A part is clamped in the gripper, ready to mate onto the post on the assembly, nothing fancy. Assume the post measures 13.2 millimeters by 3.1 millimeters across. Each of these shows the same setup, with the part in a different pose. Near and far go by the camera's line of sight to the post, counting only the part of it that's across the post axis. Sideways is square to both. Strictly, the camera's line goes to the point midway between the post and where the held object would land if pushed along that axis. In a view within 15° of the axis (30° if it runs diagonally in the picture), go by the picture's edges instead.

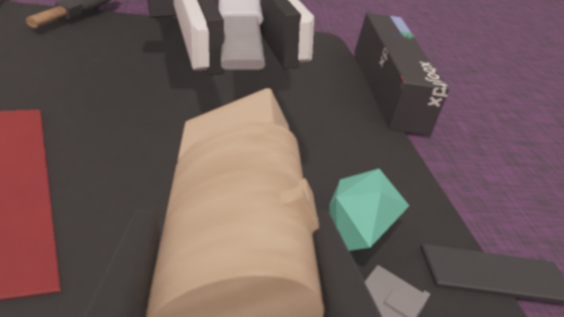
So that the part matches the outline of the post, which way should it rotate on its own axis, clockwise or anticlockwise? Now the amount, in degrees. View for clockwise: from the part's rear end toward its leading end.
25° clockwise

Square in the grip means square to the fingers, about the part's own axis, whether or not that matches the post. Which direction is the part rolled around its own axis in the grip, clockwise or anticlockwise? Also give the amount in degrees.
25° anticlockwise

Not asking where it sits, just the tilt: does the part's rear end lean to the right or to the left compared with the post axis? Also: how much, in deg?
2° left

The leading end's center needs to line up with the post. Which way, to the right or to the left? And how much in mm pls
2 mm right

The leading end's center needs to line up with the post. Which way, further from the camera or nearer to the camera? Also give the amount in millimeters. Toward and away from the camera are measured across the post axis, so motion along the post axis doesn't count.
5 mm further
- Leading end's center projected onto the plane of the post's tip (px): (234, 49)
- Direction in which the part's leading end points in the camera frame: [0.06, -0.38, 0.92]
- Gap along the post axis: 45 mm

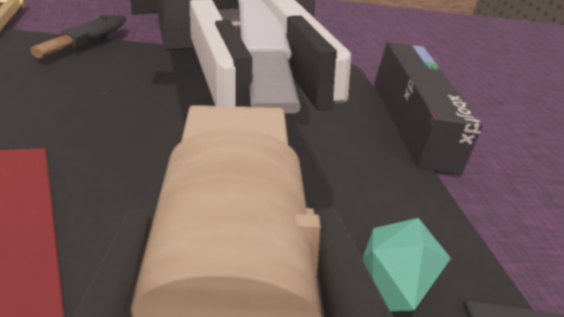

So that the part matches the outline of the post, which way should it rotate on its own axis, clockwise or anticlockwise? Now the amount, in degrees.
1° anticlockwise

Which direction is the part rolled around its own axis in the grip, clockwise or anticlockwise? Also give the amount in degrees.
1° clockwise

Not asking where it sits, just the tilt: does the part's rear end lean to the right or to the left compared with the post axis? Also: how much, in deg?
2° left

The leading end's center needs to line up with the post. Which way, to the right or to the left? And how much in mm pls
10 mm right

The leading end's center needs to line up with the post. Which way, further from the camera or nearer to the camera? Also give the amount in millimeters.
7 mm further
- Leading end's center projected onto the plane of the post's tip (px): (235, 86)
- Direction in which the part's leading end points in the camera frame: [0.07, -0.36, 0.93]
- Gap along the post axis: 24 mm

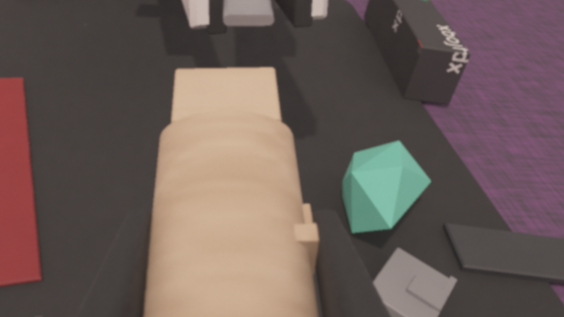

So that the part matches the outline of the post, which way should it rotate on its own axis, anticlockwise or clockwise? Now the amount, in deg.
0°

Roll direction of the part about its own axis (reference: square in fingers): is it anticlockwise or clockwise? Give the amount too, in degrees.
0°

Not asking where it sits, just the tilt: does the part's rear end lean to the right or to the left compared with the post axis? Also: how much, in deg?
0°

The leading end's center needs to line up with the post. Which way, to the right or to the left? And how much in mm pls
6 mm right

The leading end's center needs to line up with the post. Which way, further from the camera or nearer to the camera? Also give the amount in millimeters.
4 mm nearer
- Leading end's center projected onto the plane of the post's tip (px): (225, 36)
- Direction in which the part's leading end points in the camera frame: [0.01, -0.63, 0.78]
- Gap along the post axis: 28 mm

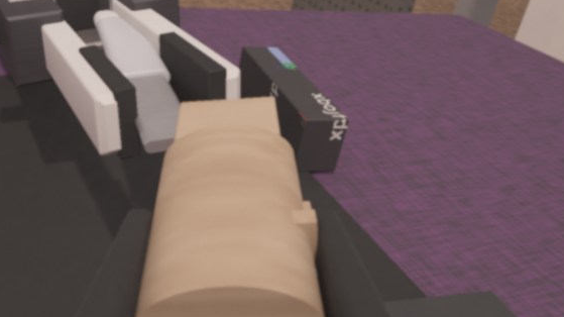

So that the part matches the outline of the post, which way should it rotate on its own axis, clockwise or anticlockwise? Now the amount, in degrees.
4° clockwise

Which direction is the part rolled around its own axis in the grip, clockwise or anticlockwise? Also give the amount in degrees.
4° anticlockwise

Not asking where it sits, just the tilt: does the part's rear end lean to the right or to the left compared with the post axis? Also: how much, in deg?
17° left

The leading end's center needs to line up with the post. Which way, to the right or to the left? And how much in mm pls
14 mm left

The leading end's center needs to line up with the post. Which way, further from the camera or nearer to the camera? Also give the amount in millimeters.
1 mm further
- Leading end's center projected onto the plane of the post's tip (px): (222, 112)
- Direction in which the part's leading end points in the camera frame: [0.03, -0.41, 0.91]
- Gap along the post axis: 5 mm

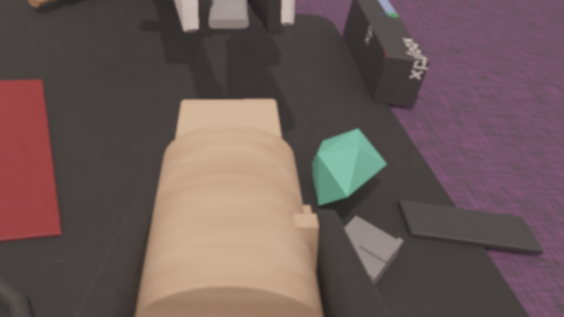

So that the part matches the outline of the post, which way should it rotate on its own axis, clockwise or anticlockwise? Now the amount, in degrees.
0°

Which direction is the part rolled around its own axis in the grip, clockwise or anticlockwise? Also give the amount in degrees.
0°

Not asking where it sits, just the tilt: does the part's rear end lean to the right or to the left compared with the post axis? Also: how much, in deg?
0°

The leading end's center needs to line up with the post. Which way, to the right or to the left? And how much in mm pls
0 mm

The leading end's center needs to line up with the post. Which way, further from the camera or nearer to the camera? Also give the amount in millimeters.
0 mm
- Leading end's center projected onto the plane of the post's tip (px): (228, 23)
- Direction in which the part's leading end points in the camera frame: [0.03, -0.41, 0.91]
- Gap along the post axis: 66 mm

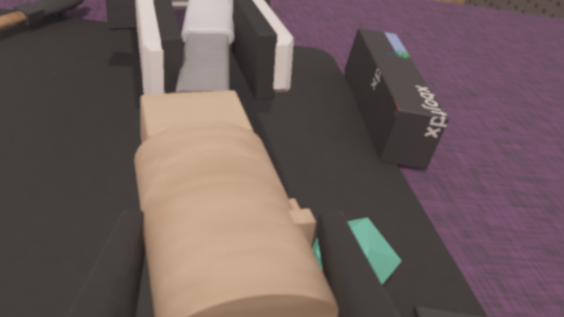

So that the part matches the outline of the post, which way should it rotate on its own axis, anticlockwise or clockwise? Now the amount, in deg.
2° anticlockwise

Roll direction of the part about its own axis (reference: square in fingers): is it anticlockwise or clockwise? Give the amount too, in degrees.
4° clockwise

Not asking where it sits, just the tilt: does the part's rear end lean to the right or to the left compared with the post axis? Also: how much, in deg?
13° right

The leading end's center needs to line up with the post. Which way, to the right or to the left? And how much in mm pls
3 mm right

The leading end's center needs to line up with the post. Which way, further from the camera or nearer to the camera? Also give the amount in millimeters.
1 mm further
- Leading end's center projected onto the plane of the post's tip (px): (190, 92)
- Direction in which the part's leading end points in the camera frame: [-0.18, -0.46, 0.87]
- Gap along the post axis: 11 mm
